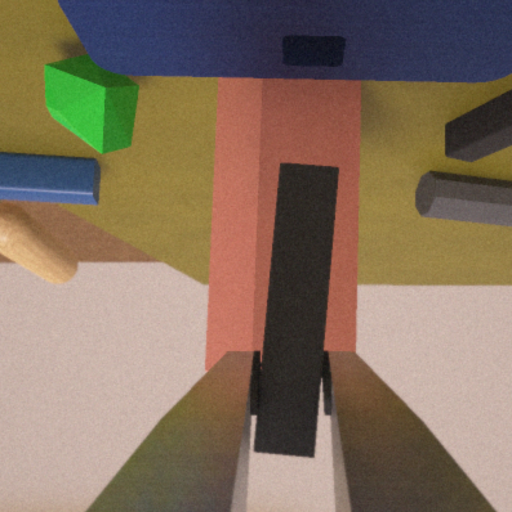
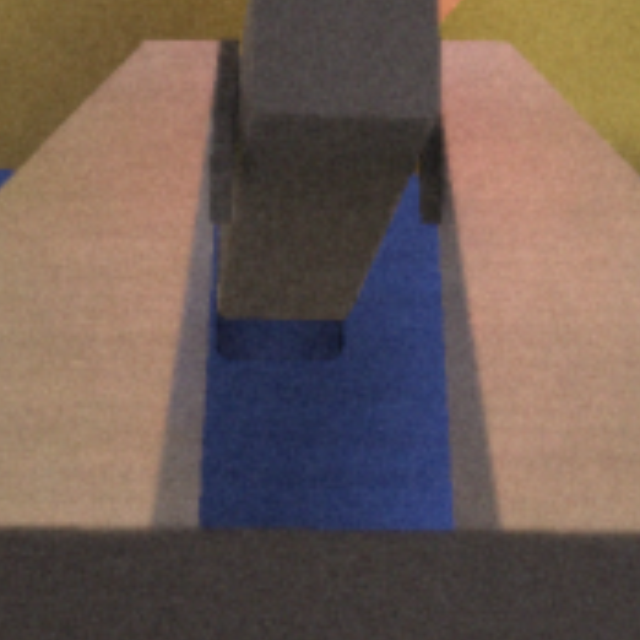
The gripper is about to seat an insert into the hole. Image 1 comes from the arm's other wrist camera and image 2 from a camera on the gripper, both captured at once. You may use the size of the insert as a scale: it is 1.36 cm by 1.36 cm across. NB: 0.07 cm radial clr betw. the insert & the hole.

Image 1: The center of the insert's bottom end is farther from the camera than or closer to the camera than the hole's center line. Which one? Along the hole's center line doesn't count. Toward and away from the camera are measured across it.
closer

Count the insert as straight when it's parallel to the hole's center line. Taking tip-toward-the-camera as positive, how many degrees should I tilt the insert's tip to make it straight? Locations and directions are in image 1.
-2.3 degrees

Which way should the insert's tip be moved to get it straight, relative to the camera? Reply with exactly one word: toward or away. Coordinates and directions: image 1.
away

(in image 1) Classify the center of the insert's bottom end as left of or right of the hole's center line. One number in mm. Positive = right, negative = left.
-0.2
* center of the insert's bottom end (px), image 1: [308, 172]
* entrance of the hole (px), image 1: [313, 51]
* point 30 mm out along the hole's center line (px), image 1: [310, 170]
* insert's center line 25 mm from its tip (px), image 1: [299, 277]
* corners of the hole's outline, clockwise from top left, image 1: [282, 35], [346, 36], [342, 66], [283, 65]
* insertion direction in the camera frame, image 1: [0.03, -0.99, 0.12]
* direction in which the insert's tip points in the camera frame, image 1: [0.09, -0.99, 0.08]
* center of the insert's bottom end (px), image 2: [284, 253]
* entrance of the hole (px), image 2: [279, 296]
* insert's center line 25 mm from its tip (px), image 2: [303, 184]
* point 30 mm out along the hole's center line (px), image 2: [282, 240]
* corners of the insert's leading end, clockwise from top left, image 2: [219, 187], [350, 191], [351, 321], [217, 318]
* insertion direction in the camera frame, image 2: [-0.01, 0.37, 0.93]
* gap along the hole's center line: 31.3 mm
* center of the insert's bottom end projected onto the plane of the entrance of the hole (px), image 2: [281, 310]
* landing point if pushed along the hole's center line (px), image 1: [312, 48]

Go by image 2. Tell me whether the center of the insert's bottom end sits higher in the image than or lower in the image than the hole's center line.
lower

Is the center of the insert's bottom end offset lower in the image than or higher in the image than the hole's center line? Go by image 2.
lower

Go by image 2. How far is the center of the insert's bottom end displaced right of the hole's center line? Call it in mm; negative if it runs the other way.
0.3
